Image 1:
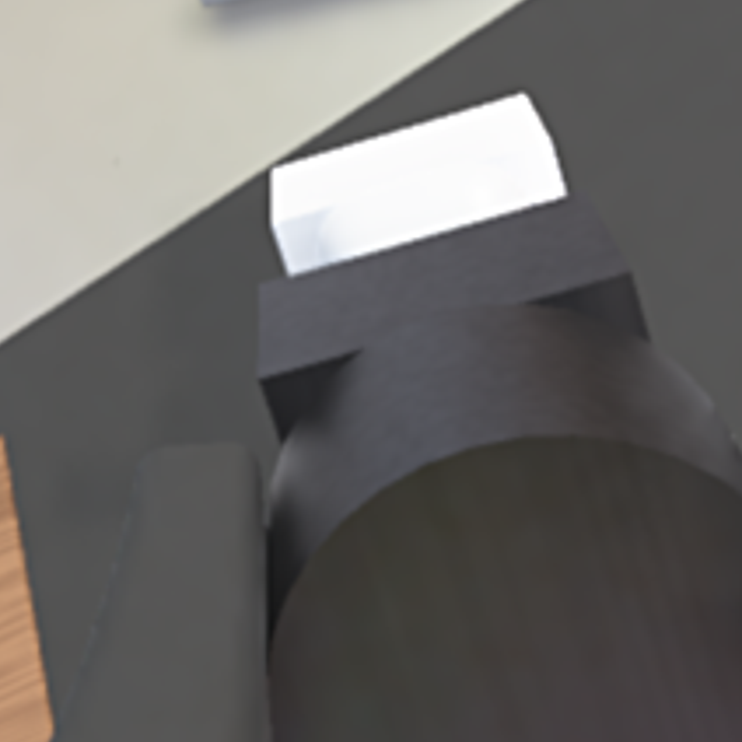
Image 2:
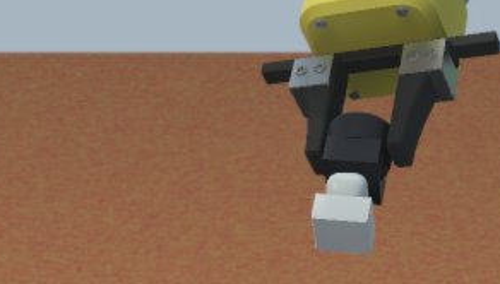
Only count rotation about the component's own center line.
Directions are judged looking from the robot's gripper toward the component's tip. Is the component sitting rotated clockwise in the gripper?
no
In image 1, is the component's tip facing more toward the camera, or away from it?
away
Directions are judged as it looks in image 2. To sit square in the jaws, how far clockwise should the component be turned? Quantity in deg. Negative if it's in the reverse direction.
-13.9
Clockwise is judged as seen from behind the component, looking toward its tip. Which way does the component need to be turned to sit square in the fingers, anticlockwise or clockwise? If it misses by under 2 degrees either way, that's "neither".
clockwise
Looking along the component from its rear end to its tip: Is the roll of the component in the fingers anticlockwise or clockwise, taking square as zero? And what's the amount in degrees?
13.9 degrees anticlockwise
